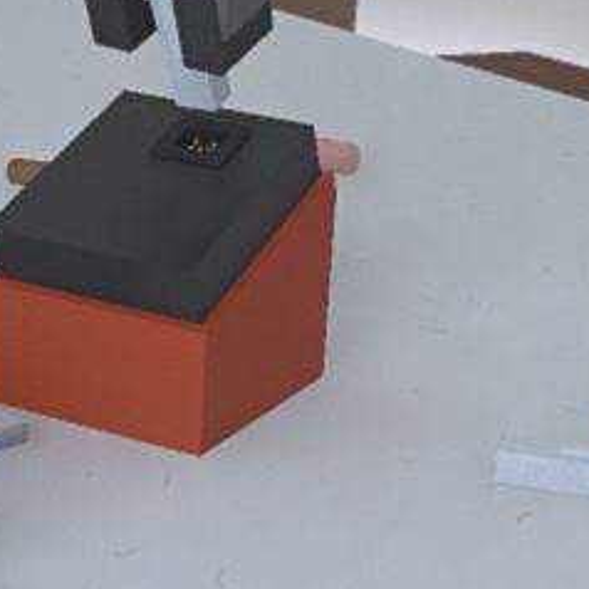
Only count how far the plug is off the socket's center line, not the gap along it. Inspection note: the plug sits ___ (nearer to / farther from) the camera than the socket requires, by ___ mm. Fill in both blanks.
Farther from, 2.3 mm
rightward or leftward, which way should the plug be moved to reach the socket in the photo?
leftward
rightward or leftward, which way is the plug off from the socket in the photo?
rightward
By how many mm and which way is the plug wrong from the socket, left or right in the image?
2.0 mm right
